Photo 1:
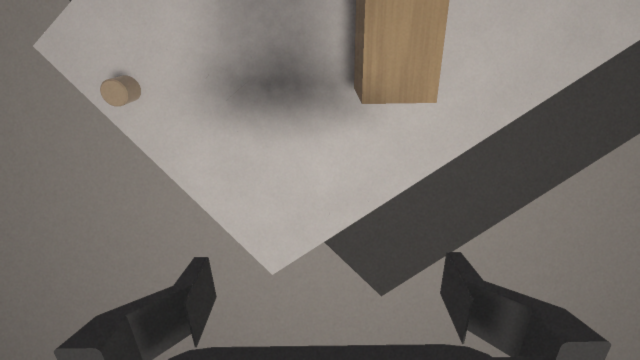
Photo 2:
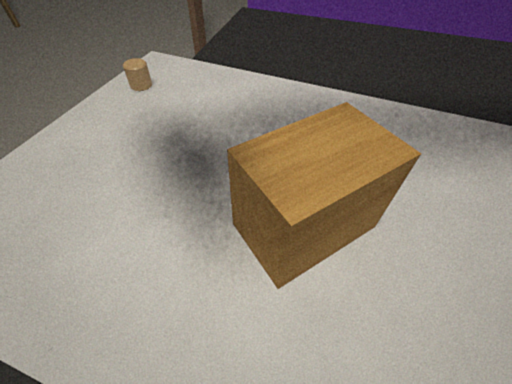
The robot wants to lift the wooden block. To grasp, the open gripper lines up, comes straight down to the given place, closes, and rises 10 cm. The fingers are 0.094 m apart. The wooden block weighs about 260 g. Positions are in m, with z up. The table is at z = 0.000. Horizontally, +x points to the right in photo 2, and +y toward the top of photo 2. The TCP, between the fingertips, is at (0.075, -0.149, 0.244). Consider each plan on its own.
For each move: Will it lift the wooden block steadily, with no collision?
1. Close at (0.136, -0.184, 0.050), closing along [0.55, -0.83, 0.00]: Yes.
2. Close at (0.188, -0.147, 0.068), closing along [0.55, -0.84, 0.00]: Yes.
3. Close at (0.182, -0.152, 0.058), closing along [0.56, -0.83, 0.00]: Yes.
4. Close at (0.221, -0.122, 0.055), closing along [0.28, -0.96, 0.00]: No.
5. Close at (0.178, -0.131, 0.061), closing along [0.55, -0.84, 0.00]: No.
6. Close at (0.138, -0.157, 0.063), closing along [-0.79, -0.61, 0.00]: No.
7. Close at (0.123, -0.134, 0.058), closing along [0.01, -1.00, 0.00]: No.
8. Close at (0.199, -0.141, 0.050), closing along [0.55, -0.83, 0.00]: Yes.
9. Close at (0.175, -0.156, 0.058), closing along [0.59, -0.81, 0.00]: Yes.
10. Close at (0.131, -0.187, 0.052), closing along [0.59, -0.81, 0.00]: No.
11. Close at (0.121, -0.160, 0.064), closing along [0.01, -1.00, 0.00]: No.
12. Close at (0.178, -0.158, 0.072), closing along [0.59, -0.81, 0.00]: Yes.
